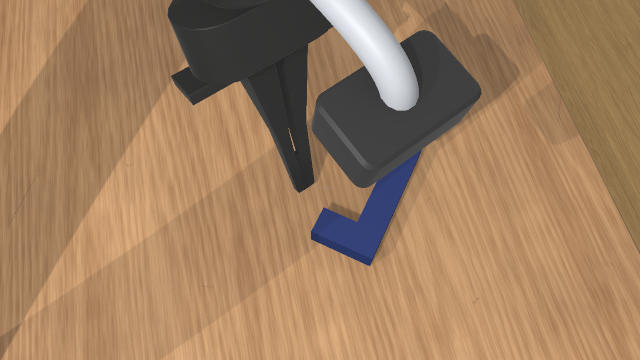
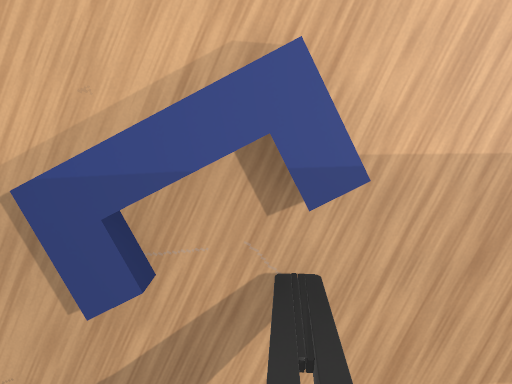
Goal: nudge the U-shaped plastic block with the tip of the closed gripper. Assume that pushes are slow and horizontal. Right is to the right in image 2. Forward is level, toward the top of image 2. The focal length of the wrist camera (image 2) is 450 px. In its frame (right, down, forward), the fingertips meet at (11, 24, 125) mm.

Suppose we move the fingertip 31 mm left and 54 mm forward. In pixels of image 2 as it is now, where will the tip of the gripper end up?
(180, 80)

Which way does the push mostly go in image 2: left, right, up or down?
up

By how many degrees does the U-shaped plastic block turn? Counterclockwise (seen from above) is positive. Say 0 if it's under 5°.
28
